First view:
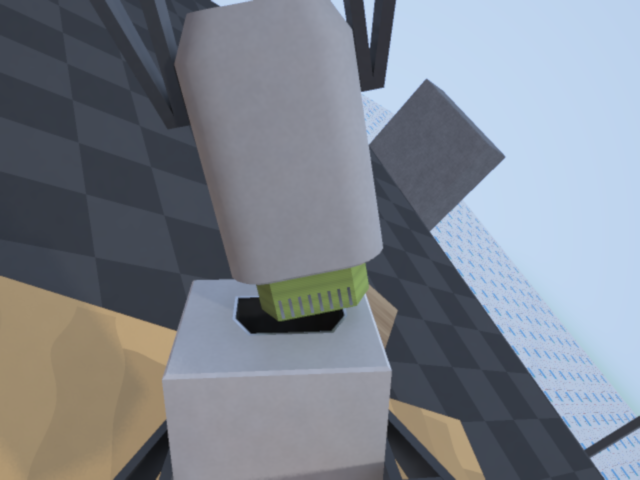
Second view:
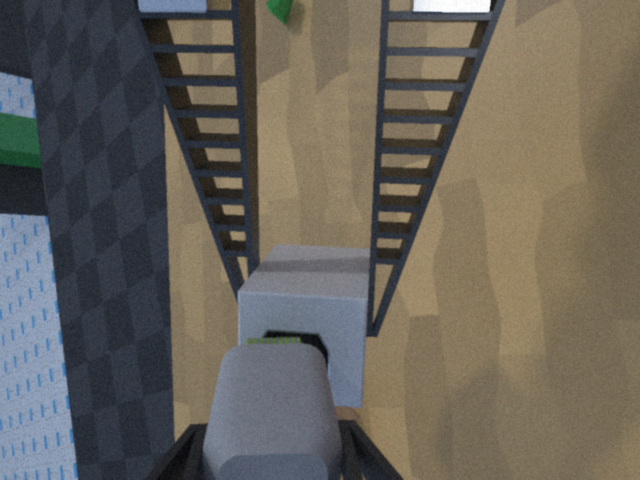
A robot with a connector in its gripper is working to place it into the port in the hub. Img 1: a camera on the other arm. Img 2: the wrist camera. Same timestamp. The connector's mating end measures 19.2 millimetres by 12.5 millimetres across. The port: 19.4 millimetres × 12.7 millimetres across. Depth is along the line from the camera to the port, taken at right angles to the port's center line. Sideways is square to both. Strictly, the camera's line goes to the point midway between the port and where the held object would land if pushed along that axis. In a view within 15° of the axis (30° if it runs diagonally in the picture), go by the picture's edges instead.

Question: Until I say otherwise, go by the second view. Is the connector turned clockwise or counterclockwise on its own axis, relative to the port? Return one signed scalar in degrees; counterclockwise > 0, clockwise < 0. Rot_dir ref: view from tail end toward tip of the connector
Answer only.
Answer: 0
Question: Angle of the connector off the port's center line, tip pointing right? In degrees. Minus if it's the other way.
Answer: -10
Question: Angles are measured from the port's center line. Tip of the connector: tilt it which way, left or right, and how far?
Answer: 10° to the right
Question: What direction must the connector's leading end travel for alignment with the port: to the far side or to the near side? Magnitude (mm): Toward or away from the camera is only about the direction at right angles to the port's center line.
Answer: Near side, 1.6 mm
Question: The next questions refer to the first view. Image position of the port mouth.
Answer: [290, 313]
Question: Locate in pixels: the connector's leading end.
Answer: [315, 296]
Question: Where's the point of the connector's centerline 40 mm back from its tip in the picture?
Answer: [267, 65]
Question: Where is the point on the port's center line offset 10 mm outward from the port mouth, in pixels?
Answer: [290, 263]
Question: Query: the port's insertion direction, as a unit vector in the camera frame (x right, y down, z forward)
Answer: [-0.02, 0.93, 0.38]
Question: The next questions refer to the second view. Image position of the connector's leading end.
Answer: [273, 359]
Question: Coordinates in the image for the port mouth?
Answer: [292, 354]
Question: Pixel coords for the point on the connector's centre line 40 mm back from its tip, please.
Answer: [273, 454]
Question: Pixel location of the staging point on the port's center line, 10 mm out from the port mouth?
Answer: [286, 372]
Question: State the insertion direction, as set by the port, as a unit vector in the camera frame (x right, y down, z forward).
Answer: [0.11, -0.21, 0.97]
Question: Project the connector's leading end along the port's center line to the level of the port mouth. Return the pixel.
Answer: [276, 353]
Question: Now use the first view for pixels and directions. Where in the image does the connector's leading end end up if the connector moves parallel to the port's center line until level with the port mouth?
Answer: [315, 312]
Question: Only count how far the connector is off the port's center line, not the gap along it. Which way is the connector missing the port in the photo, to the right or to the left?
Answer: It's missing it to the right.
